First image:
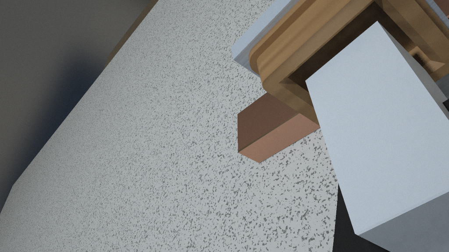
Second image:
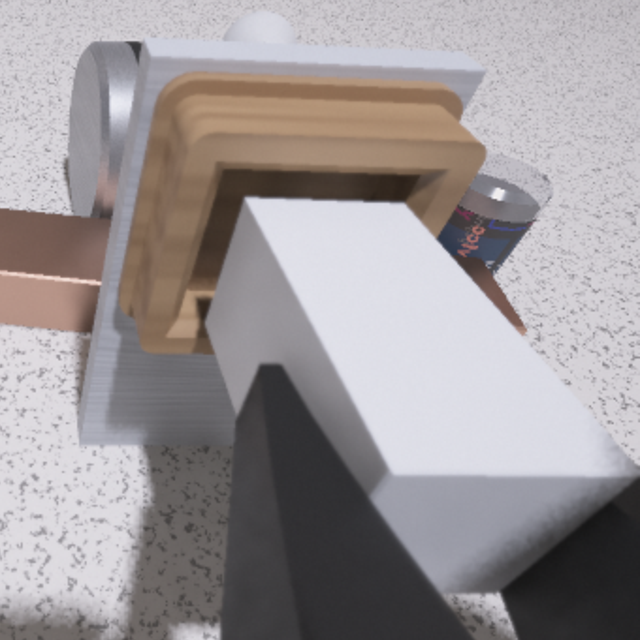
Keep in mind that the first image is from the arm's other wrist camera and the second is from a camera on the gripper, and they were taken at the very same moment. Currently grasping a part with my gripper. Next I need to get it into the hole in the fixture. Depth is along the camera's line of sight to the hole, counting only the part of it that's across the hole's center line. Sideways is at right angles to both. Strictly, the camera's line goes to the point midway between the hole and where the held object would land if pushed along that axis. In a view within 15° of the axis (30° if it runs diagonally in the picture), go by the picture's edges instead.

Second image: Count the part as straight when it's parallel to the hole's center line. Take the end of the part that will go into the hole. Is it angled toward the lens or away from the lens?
Away from the lens
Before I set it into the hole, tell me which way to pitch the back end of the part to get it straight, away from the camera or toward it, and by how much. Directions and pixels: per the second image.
Away from the camera by 3°
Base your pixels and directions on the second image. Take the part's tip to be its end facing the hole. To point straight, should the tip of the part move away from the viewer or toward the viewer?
toward
